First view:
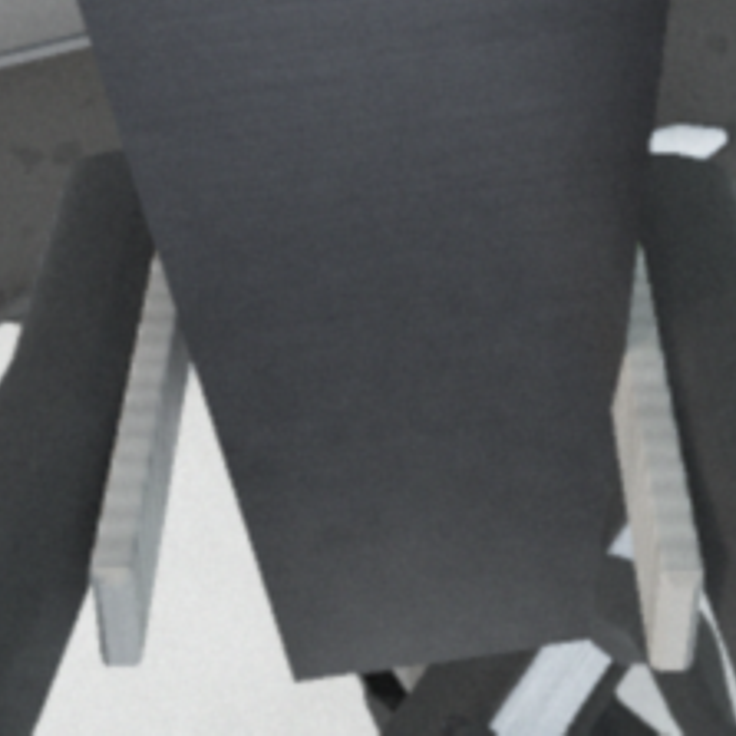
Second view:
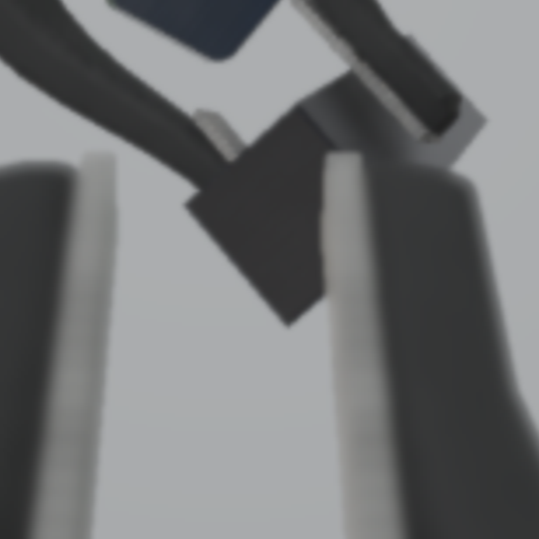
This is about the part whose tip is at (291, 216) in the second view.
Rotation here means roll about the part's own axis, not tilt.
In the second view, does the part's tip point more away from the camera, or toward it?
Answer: Toward
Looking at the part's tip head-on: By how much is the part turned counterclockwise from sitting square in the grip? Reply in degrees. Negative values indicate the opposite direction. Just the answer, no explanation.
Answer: -7
